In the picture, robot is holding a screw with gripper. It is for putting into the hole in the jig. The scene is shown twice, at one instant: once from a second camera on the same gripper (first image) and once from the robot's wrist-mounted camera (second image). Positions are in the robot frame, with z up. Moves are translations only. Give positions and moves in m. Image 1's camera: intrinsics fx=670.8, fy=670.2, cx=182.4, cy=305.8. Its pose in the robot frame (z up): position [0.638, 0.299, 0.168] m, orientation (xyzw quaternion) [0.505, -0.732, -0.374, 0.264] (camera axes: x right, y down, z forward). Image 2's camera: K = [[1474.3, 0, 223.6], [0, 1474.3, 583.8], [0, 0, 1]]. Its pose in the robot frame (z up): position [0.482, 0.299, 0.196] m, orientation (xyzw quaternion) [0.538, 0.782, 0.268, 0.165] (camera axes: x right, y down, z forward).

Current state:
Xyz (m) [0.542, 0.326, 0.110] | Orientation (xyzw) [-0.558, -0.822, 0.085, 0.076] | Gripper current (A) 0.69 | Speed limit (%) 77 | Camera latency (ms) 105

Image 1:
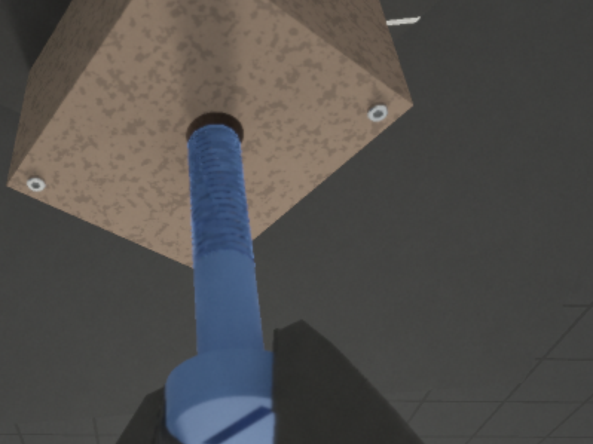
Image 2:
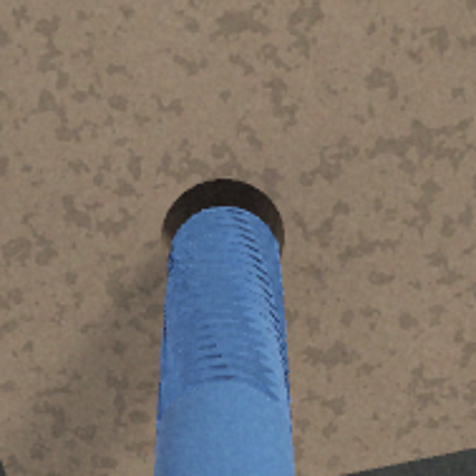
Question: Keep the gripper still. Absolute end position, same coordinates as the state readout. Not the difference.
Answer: [0.542, 0.326, 0.110]
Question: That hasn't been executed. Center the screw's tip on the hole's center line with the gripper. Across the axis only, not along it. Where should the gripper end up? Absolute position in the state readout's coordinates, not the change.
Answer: [0.541, 0.326, 0.110]
